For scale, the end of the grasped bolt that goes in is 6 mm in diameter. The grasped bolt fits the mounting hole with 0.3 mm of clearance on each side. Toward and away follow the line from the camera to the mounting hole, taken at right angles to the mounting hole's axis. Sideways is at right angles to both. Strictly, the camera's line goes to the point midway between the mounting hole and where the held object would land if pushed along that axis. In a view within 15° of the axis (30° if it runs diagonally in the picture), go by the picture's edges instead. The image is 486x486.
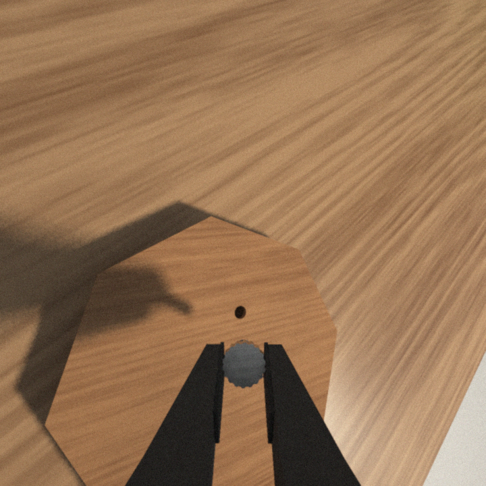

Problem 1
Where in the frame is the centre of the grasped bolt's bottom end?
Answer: (244, 346)
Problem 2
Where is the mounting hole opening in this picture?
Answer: (240, 312)
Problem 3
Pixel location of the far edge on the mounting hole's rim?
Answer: (245, 314)
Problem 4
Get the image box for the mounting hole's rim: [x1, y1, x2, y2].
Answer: [234, 305, 246, 319]
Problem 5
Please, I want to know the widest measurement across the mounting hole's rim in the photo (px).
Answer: 13 px
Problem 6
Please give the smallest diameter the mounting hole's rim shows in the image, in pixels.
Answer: 11 px
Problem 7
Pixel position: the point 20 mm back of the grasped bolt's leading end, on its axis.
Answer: (244, 361)
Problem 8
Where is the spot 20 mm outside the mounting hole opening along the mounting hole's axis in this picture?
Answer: (261, 318)
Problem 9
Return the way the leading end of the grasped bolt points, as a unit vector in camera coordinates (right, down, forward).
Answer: [0.01, 0.11, 0.99]
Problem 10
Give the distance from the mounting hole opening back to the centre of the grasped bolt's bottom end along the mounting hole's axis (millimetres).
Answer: 22 mm
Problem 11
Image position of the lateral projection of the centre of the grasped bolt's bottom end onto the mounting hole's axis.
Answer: (263, 318)
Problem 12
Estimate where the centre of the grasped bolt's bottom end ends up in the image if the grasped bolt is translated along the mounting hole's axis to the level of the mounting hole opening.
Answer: (222, 335)
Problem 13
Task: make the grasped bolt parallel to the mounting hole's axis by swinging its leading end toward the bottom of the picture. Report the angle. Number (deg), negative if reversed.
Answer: 10
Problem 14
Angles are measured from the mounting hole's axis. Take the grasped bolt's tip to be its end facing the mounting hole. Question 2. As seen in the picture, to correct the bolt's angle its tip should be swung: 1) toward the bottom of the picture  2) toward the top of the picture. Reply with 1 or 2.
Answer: 1
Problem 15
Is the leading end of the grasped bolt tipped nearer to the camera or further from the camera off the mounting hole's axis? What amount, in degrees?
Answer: further, 26 degrees
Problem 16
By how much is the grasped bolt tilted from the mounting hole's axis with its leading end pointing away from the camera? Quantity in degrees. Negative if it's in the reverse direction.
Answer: 26
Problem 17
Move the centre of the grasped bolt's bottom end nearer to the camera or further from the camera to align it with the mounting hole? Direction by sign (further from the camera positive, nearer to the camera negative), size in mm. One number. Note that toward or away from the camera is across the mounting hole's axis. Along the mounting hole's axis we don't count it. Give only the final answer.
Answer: 5
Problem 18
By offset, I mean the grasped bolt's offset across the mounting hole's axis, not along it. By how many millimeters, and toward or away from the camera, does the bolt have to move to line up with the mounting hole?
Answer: 5 mm away from the camera.
